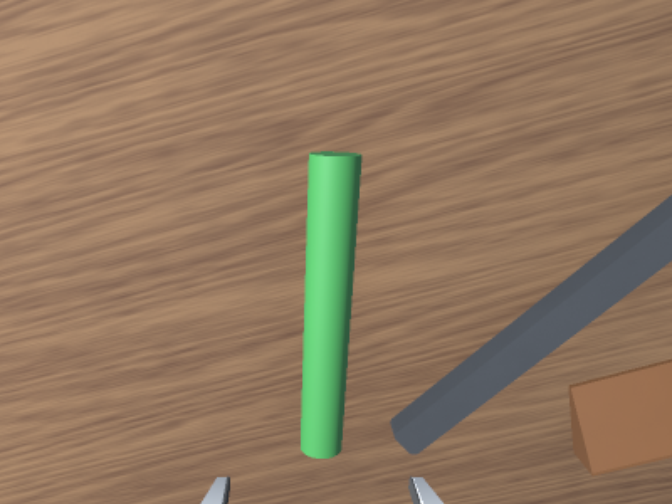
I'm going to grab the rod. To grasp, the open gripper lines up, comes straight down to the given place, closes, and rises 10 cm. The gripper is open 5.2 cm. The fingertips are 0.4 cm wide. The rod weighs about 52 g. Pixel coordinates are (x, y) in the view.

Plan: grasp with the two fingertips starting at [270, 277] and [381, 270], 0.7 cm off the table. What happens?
It's held firmly, and lifts cleanly.
